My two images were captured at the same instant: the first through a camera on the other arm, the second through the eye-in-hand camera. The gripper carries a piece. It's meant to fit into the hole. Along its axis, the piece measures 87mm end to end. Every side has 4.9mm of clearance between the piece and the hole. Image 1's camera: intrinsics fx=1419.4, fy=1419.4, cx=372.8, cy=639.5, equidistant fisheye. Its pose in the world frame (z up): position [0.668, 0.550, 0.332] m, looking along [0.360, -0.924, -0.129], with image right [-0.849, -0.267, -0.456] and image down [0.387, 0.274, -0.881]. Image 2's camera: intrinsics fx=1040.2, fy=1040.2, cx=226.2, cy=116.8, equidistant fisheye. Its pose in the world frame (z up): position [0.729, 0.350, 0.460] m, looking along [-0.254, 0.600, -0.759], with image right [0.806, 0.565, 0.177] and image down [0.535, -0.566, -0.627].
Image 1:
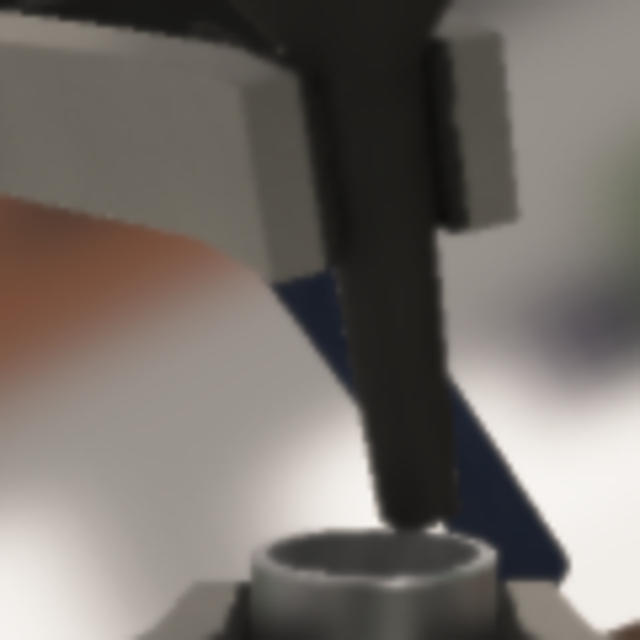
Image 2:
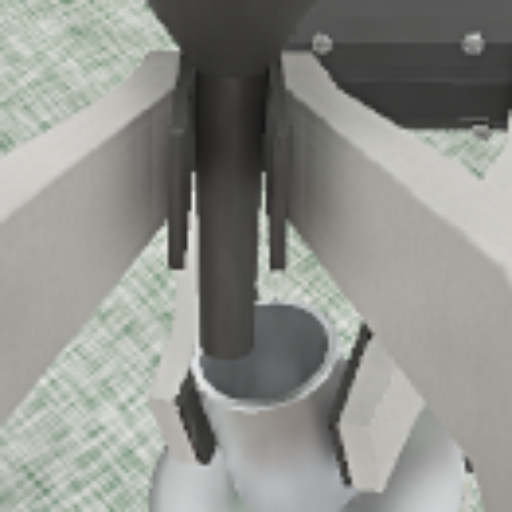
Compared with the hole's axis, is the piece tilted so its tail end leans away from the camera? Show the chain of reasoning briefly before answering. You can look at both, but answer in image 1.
If it were straight, the piece would be seen about 79° from end-on
It's seen about 59° from end-on
Its tail end leans 79 - 59 = 20° towards the camera, so its leading end points away from the camera
So: no
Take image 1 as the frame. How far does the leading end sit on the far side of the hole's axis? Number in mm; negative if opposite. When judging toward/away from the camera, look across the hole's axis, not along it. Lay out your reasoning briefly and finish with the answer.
Image 1: leading end at (418, 509), hole at (373, 551)
Image 2: leading end at (226, 345), hole at (263, 350)
Let g be the gap along the axis, d the offset away from image 1's camera, and s the offset to the right in image 1
s ≈ 4.2 mm
In image 1 it looks 4.0 mm out along the axis: 0.97 g + 0.22 d = 4.0
In image 2 it looks 2.3 mm out along the axis: 0.69 g - 0.61 d + 0.38 s = 2.3
Solving: g = 3.5 mm, d = 2.8 mm
So: 2.8
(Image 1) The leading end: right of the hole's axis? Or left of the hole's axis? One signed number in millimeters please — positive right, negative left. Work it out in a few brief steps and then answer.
Leading end at (418, 509), hole at (373, 551)
Gap along the axis ≈ 3.5 mm
Pushed straight in, it lands at (417, 545)
Its miss has a component of 44.6 px right
Scale that way ≈ 10.63 px/mm
Offset = 44.6 / 10.63 = 4.2 mm
So: 4.2
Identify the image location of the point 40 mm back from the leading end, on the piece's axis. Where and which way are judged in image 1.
(364, 95)
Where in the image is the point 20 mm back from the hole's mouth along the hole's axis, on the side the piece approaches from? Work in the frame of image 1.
(373, 336)
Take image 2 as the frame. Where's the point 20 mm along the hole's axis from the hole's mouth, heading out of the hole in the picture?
(234, 254)
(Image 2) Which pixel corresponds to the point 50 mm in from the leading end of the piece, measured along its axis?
(231, 14)
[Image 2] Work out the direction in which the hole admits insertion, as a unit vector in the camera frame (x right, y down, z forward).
[0.23, 0.81, 0.55]
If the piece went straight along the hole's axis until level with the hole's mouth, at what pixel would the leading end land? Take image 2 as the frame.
(231, 360)
